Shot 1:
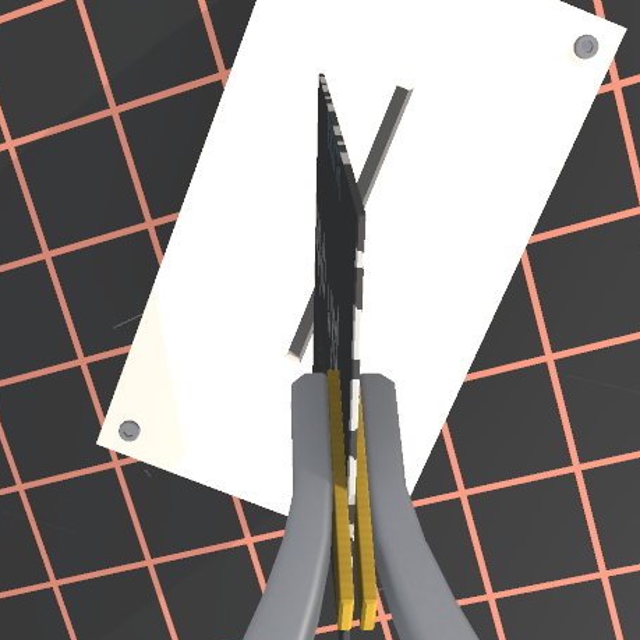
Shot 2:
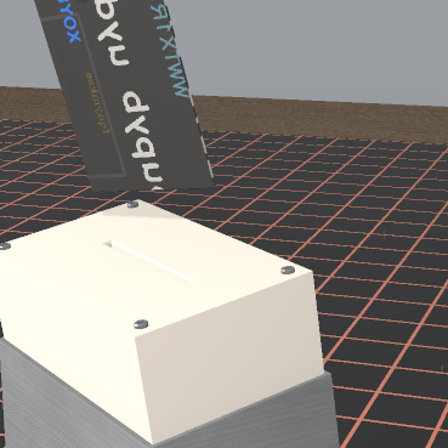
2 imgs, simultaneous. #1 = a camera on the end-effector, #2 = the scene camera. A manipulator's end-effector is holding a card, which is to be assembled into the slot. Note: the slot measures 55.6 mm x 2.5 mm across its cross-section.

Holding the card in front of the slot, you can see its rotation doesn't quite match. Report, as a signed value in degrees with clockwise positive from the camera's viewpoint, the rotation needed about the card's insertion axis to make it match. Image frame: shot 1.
+21 degrees
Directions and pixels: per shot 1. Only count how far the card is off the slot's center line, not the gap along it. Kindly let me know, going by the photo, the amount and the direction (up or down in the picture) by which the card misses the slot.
Up, 2.8 mm
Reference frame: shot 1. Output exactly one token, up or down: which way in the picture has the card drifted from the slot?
up
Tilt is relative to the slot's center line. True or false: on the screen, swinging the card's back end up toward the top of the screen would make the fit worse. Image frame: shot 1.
False
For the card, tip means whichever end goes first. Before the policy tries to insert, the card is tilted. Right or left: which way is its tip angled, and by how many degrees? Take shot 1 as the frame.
Left, 3 degrees
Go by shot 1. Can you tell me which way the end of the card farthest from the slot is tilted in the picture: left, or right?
Right
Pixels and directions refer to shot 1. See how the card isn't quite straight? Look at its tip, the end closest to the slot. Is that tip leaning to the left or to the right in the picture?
Left
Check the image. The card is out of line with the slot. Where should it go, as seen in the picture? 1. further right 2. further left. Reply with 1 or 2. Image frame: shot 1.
1
